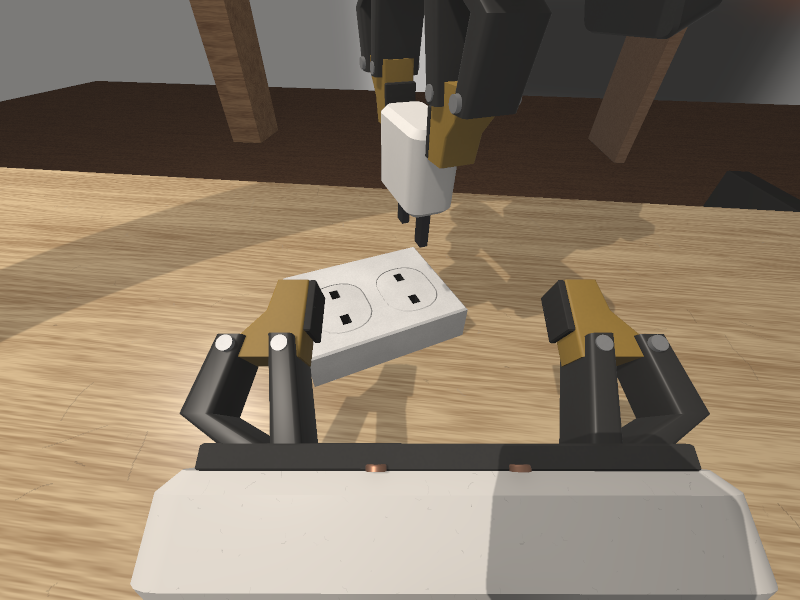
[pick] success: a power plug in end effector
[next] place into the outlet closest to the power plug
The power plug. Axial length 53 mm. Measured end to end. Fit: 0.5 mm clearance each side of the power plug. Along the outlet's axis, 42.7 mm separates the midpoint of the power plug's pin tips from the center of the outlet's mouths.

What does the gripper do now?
Swing the power plug's upper end 3° away from the camera, pivoting on its lower end. Roll it 2° counterclockwise, as seen from its upper end. Move the power plug 2 mm left and 7 mm away from the camera. Then guide it straight in.
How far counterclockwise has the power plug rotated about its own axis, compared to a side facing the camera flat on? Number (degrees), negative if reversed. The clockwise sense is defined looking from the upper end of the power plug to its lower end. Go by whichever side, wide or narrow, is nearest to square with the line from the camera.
26
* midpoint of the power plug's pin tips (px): (411, 231)
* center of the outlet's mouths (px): (406, 287)
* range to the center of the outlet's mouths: 19.7 cm
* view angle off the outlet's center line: 50°
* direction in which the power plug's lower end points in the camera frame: [-0.03, 0.70, 0.71]
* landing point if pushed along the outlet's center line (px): (409, 295)
